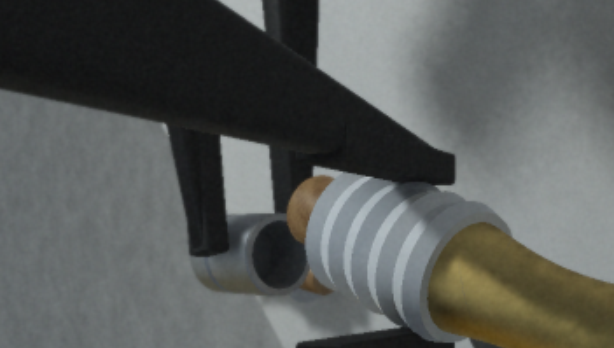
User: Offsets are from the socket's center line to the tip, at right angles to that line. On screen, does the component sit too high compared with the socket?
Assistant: Yes

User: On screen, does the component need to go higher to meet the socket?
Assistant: No

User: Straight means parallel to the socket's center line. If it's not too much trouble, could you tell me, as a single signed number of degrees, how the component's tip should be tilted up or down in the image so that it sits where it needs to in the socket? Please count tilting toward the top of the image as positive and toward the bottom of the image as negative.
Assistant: -17.1°

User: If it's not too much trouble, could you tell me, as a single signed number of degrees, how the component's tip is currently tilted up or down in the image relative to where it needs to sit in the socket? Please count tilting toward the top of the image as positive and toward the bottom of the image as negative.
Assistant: +17.1°

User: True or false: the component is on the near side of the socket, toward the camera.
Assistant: True
